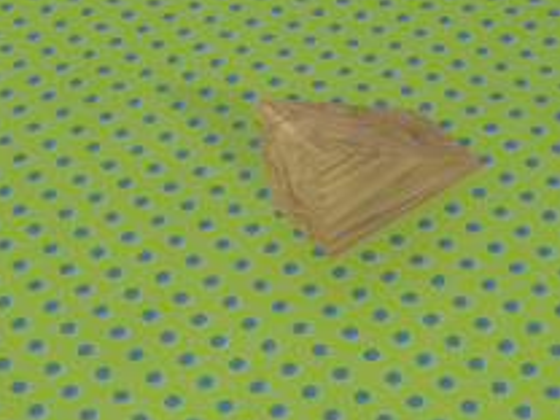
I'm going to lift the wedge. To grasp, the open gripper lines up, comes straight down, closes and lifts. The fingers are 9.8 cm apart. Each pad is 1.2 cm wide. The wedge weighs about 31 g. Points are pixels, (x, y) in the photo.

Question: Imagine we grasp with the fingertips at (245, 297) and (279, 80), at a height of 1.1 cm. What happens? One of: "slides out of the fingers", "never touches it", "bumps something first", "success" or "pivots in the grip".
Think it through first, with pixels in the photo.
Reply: Way in: clear.
The fingers overlap it by 3.4 cm from their tips.
They meet a corner or a slope.
That's too steep for friction to hold.
Answer: slides out of the fingers
